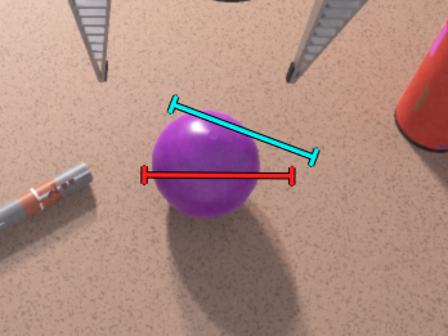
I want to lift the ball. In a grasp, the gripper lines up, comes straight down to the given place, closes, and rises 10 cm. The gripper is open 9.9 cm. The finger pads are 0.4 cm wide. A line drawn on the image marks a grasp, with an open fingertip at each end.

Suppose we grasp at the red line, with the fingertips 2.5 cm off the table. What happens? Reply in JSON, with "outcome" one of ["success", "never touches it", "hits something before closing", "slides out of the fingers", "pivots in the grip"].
{"outcome": "success"}
